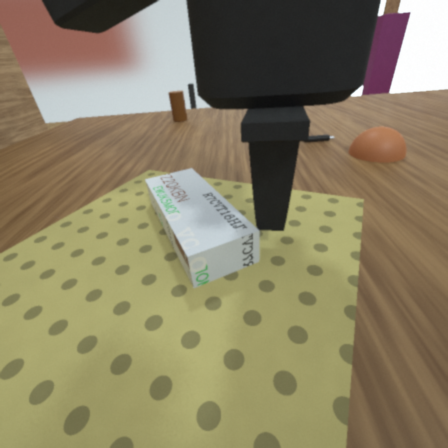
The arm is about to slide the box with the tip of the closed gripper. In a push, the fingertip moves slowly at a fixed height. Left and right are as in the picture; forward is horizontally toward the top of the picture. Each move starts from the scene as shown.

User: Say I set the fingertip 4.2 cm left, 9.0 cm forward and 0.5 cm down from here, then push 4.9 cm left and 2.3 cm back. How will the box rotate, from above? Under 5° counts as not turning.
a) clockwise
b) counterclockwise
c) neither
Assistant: b

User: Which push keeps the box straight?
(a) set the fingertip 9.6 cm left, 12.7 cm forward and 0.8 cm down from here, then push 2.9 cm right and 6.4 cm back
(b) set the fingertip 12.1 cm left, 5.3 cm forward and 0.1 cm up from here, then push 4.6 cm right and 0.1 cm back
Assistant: (a)

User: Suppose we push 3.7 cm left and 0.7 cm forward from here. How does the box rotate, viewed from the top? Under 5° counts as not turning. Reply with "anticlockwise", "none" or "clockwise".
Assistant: clockwise

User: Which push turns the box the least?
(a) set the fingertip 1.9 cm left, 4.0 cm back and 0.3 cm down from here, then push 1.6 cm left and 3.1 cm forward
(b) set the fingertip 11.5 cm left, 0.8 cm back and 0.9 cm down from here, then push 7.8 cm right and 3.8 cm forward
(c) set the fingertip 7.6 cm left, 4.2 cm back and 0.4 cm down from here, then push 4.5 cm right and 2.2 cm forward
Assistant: (a)

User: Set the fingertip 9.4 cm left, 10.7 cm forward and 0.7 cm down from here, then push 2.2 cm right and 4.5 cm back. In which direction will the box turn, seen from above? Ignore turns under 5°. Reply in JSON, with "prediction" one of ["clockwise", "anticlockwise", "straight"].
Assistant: {"prediction": "straight"}

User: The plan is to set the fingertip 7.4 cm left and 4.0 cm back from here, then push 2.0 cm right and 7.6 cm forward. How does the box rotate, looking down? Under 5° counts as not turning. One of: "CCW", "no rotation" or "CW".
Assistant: CCW

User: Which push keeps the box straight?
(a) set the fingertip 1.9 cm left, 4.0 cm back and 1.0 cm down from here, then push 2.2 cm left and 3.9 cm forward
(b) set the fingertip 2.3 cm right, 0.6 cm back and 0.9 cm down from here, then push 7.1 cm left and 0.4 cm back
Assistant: (a)
